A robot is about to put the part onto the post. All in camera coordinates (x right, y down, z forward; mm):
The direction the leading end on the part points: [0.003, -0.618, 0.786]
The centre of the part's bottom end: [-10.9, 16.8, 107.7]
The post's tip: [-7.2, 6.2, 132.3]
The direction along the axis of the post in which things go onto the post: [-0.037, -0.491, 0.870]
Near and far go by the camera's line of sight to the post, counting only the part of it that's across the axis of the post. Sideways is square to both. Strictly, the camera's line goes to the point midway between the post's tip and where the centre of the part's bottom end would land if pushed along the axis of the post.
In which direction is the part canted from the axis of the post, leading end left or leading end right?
right
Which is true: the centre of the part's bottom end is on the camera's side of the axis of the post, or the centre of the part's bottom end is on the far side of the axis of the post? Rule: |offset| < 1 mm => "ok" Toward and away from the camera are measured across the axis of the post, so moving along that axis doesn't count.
camera's side
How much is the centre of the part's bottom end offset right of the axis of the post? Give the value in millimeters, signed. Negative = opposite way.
-4.9
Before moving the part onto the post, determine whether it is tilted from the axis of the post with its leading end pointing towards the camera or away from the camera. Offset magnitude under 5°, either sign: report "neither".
towards
